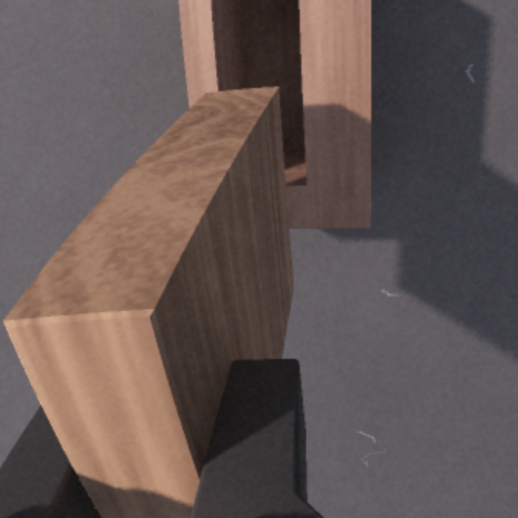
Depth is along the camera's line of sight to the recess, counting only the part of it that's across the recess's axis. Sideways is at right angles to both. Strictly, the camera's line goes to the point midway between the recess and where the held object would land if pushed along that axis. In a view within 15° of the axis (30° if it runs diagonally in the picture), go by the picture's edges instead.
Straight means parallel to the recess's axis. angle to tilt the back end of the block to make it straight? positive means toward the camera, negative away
+2°
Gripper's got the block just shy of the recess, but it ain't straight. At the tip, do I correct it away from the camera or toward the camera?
Away
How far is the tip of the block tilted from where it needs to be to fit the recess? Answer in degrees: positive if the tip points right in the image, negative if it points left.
-2°
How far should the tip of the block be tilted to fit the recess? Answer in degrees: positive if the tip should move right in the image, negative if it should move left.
+2°
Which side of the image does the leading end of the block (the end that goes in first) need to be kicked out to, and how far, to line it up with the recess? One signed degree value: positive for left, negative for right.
-2°
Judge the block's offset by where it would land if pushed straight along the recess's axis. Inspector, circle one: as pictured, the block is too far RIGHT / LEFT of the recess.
Right
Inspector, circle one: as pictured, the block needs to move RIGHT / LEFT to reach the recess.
Left
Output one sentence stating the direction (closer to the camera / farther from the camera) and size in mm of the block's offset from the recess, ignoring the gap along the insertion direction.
The block is 21.4 mm farther from the camera.
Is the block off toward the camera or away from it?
away
